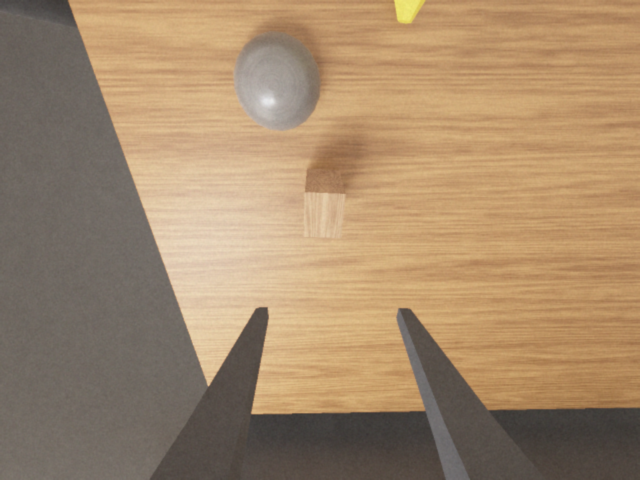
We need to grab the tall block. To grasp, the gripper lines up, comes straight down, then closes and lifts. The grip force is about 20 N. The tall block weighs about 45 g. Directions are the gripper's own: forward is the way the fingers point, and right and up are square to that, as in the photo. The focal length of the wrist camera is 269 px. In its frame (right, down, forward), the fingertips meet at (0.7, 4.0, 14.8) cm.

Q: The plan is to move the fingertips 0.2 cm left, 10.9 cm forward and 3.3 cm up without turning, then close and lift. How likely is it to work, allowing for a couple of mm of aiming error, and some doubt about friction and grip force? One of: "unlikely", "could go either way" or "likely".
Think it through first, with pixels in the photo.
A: Open fingertips: (282, 186) and (367, 188)
Their height above the table: 3.9 cm
Way in: clear.
The fingers overlap it by 2.4 cm from their tips.
Width at the pads: 3.0 cm
Once gripped, the pads press on it head-on.
Weight: about 45 g
Center of mass: (322, 200), 1.7 cm horizontally from the middle of where it's gripped
The pads can hold that.
Answer: likely

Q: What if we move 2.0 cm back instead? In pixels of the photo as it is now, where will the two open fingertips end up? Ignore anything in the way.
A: (262, 343) and (408, 343)

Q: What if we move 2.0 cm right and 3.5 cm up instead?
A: (304, 259) and (450, 260)

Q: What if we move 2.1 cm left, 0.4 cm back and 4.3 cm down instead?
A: (237, 367) and (353, 367)
